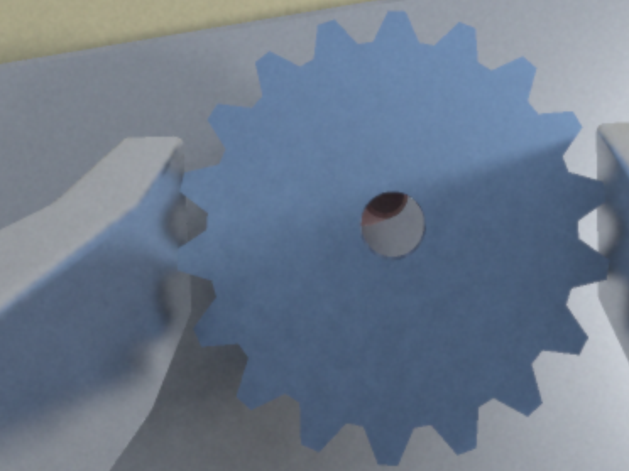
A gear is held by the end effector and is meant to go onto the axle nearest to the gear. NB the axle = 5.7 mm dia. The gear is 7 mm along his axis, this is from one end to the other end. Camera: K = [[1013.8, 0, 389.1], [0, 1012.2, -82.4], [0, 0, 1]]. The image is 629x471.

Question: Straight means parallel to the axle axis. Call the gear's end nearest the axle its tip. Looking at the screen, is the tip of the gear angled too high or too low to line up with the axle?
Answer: Too high
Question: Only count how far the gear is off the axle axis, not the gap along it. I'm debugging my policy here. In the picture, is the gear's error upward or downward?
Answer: Downward
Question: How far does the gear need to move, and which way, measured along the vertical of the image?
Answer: 4 mm toward the top
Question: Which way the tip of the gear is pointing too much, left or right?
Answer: It points too much to the right.
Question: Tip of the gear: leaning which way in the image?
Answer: Right
